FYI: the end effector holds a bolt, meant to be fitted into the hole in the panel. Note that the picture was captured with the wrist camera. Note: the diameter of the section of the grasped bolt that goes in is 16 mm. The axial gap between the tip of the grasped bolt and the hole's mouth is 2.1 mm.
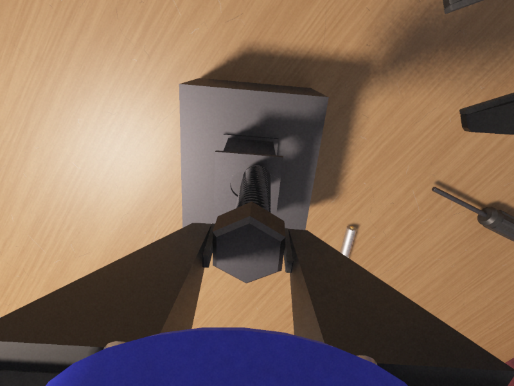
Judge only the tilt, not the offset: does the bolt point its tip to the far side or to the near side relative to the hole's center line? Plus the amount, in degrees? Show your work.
Tip at [256, 177]
50 mm back along its center line: [251, 223]
If it were straight, that would be at [256, 222]
The difference has a component of 1.4 px to the far side
At about 2.13 px/mm, that's 1.4 / 2.13 = 0.7 mm
Its tail end leans asin(0.7 / 50) = 1° that way, so its tip points to the near side
So: 1° to the near side
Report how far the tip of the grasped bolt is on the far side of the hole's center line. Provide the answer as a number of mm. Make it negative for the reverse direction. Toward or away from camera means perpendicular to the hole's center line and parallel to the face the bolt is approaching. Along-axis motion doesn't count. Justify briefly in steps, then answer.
Tip at [256, 177], hole at [245, 185]
Gap along the axis ≈ 2.1 mm
Pushed straight in, it lands at [256, 176]
Its miss has a component of 9.7 px to the near side
Scale that way ≈ 1.61 px/mm
Offset = 9.7 / 1.61 = 6.0 mm
So: -6.0
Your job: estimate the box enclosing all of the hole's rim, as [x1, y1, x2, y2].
[230, 171, 260, 198]
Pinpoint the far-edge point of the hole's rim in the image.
[244, 198]
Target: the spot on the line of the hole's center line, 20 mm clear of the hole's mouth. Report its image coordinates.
[243, 200]
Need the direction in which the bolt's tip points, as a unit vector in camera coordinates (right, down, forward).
[0.04, -0.42, 0.91]
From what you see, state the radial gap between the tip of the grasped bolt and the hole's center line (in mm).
8.7
